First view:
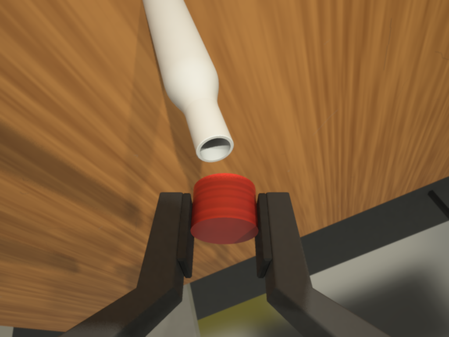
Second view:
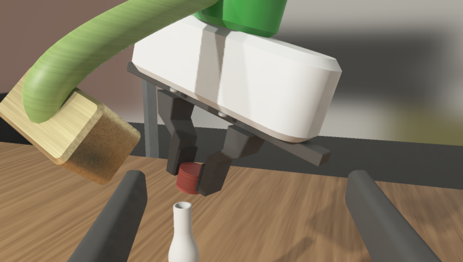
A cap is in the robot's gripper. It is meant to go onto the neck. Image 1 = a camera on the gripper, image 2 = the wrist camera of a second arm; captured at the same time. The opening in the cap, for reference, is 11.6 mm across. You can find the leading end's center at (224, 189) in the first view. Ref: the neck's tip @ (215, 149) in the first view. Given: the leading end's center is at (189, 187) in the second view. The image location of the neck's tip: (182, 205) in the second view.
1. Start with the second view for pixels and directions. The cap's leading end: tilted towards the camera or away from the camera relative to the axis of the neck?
Away

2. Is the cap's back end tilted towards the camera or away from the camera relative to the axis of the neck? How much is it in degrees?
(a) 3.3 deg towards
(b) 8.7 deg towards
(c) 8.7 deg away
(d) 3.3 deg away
b

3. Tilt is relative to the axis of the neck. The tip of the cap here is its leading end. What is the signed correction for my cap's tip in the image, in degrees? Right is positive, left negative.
13.7°

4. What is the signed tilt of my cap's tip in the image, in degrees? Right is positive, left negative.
-13.7°

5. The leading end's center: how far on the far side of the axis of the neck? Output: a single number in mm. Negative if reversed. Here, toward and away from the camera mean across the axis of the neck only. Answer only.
4.2
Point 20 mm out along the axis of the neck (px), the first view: (238, 213)
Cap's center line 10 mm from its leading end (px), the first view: (224, 225)
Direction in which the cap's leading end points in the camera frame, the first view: [0.00, -0.82, 0.57]
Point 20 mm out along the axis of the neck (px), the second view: (181, 171)
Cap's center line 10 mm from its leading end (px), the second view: (193, 171)
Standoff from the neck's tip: 9.0 mm
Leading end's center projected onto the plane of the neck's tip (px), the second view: (190, 201)
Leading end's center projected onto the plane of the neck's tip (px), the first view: (215, 164)
